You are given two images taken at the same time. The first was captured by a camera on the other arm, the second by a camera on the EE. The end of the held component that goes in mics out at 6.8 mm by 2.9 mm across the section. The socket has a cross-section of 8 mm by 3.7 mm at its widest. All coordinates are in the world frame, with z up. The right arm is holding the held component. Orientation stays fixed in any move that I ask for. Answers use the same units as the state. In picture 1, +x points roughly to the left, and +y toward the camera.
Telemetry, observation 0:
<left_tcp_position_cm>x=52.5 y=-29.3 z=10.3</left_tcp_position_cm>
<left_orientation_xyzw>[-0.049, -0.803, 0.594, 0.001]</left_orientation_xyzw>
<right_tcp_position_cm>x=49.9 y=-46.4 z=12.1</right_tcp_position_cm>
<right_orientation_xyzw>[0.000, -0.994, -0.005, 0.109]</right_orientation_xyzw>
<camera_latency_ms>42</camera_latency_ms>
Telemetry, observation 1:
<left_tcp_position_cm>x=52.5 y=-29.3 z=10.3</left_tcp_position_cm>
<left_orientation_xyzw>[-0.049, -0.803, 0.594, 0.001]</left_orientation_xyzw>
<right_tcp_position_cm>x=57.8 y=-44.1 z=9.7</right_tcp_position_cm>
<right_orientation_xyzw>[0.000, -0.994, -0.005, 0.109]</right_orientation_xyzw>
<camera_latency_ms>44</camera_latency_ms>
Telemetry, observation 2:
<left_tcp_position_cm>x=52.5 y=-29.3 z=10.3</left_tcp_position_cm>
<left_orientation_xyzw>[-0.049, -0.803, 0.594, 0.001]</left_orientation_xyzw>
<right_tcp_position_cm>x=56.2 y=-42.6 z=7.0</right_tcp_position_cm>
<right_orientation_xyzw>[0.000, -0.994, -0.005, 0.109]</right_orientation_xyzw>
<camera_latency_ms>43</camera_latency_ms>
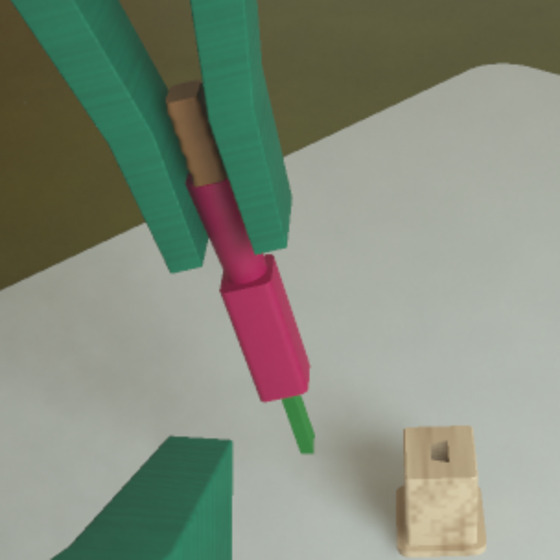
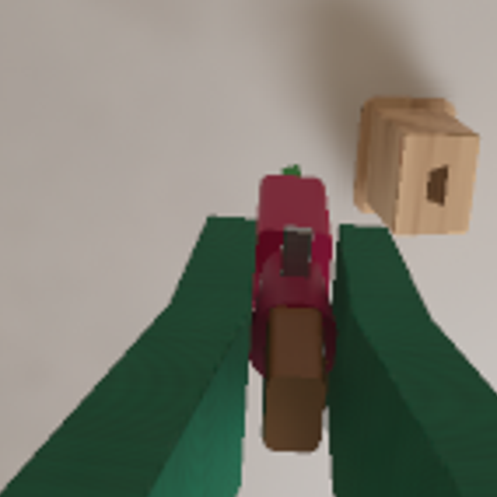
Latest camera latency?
43 ms
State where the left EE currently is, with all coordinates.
x=52.5 y=-29.3 z=10.3
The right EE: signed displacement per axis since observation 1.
x=-1.6 y=1.5 z=-2.7
